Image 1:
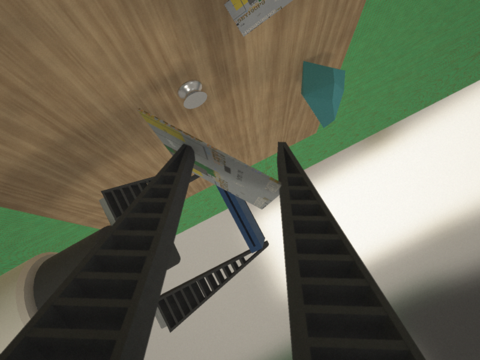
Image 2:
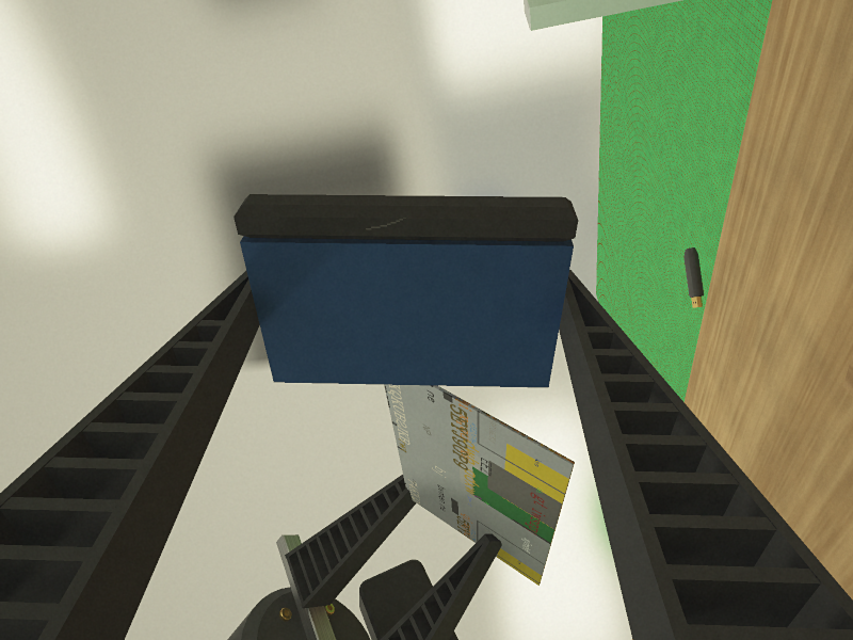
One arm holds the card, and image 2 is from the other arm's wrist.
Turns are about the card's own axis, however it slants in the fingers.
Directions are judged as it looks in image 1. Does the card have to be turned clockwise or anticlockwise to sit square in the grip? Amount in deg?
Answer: 27° anticlockwise

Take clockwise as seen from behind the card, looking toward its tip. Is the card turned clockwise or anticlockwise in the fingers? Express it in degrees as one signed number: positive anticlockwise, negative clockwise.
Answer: -27

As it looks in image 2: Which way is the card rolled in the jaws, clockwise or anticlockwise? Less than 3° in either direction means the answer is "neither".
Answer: anticlockwise

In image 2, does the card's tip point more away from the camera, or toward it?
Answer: toward
